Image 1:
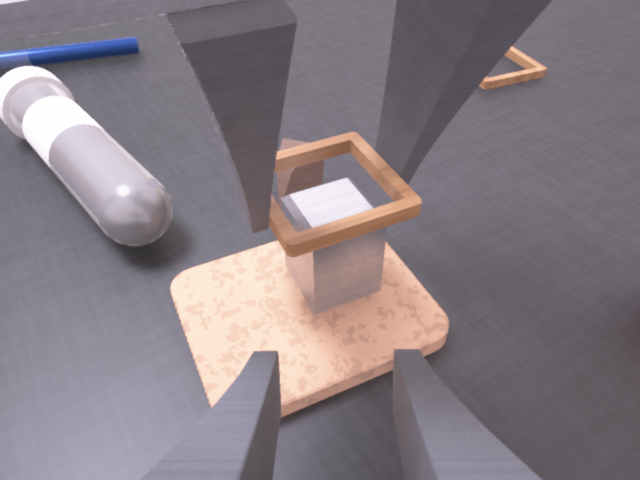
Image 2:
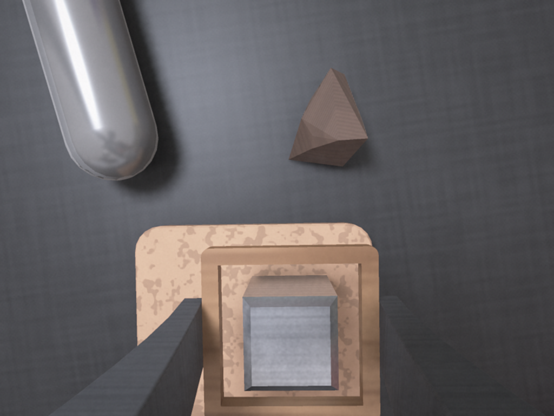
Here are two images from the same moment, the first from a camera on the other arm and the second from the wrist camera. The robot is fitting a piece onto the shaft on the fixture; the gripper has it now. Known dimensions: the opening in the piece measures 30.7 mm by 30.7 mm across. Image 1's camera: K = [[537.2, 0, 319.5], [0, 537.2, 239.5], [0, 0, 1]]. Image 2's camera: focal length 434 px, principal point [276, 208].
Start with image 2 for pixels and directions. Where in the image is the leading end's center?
[290, 329]
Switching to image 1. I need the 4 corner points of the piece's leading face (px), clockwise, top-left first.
[238, 175], [354, 143], [422, 215], [289, 260]
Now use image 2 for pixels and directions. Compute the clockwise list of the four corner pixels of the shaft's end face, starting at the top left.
[250, 307], [329, 306], [331, 385], [251, 386]
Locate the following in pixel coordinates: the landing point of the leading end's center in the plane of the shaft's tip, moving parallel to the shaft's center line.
[290, 328]
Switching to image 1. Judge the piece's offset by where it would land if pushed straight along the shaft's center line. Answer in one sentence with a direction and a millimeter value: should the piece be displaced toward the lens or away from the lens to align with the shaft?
It should be displaced 3.6 mm toward the lens.
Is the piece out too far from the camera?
Yes
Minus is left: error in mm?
-1.8 mm
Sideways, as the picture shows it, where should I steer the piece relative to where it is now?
Further right
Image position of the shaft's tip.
[332, 203]
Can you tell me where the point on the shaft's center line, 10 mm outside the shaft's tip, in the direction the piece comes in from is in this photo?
[332, 173]
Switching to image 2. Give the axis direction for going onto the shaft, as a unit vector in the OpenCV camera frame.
[0.02, -0.02, 1.00]
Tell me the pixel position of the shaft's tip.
[290, 346]
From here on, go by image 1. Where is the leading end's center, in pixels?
[326, 194]
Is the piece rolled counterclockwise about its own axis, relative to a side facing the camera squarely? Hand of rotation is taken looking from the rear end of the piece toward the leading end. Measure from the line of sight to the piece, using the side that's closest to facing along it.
Yes
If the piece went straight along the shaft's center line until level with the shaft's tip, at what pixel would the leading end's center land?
[326, 195]
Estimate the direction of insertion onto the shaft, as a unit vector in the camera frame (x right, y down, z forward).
[0.01, 0.73, 0.68]
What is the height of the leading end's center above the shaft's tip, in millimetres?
0.4 mm
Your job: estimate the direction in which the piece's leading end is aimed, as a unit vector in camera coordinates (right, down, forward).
[0.01, 0.73, 0.69]
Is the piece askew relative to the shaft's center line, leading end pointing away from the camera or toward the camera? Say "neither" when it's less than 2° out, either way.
neither
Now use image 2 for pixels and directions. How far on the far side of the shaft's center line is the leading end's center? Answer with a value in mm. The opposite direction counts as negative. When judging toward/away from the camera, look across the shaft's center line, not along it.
-4.0
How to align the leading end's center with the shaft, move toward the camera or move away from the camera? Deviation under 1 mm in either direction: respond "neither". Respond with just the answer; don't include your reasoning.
Away
